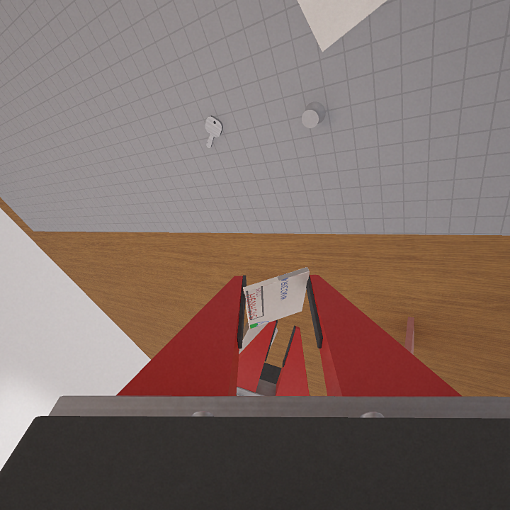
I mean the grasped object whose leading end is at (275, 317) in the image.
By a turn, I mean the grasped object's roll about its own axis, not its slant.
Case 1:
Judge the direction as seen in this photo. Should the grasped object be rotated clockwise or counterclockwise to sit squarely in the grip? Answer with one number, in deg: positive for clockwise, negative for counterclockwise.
19.5
